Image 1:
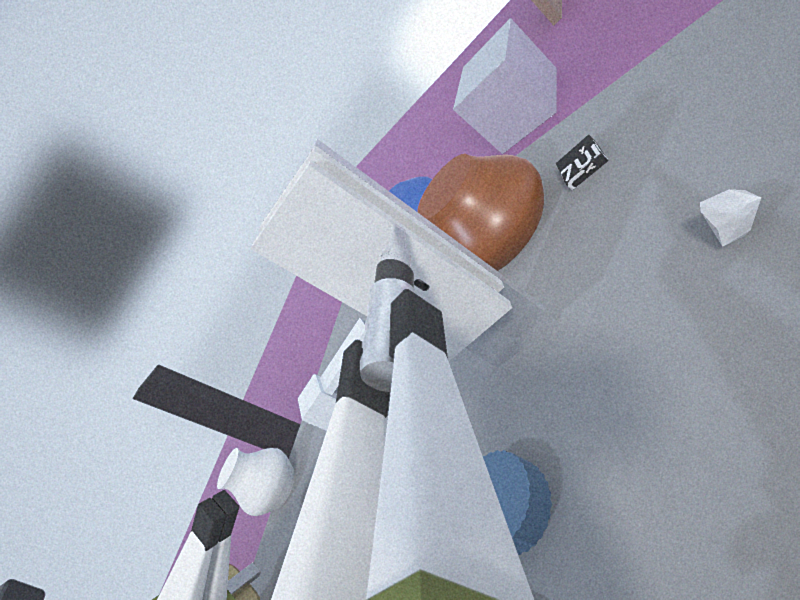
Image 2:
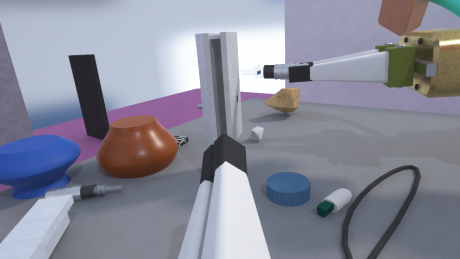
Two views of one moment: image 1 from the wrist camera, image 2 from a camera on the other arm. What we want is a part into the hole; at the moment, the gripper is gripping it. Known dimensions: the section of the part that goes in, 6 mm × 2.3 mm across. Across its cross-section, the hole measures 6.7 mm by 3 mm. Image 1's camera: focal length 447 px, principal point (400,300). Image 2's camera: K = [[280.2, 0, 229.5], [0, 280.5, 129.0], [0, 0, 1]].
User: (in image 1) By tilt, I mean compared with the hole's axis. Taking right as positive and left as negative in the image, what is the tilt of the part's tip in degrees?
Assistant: 6°

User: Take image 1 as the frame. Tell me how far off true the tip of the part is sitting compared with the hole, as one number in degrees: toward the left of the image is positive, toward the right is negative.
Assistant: -6°

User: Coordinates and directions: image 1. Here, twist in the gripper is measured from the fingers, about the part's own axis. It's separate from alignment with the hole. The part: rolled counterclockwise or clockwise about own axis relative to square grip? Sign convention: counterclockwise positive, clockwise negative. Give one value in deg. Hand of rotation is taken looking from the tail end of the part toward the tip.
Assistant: 1

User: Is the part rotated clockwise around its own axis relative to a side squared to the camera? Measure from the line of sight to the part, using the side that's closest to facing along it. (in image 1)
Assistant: Yes

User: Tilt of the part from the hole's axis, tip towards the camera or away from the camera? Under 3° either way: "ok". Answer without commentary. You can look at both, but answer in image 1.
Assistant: Towards

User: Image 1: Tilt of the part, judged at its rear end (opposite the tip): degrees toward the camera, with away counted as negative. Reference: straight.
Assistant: -7°

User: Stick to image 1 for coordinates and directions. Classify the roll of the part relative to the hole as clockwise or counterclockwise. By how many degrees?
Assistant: 1° counterclockwise

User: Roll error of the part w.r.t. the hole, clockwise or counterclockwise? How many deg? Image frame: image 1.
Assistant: 1° counterclockwise

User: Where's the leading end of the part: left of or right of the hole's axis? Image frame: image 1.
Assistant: Left

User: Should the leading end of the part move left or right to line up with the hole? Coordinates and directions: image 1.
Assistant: Right

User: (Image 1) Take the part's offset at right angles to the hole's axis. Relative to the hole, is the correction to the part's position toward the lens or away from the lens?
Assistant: Away from the lens

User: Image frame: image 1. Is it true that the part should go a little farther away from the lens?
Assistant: Yes
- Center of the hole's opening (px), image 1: (421,285)
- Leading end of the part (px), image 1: (398,228)
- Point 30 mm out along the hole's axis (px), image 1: (428,334)
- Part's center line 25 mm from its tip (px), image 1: (395,273)
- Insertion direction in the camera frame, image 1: [-0.04, -0.61, 0.79]
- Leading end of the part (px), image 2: (241,71)
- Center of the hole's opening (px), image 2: (237,98)
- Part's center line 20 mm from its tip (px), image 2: (260,71)
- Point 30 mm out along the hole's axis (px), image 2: (267,98)
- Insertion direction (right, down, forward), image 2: [-0.96, -0.02, 0.26]
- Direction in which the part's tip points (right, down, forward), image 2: [-0.92, -0.08, 0.40]
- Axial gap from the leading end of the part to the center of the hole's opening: 1.8 mm
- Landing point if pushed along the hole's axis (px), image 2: (239,71)
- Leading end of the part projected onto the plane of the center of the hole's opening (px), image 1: (398,226)

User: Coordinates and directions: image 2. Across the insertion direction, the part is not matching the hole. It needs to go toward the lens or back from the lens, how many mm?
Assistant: Toward the lens, 10.8 mm.

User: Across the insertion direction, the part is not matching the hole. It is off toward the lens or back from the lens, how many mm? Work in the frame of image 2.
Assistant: Back from the lens, 10.8 mm.

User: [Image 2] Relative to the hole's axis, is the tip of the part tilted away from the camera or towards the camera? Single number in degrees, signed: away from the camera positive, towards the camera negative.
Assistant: 9

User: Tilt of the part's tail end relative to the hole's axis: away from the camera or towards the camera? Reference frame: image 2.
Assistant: Towards
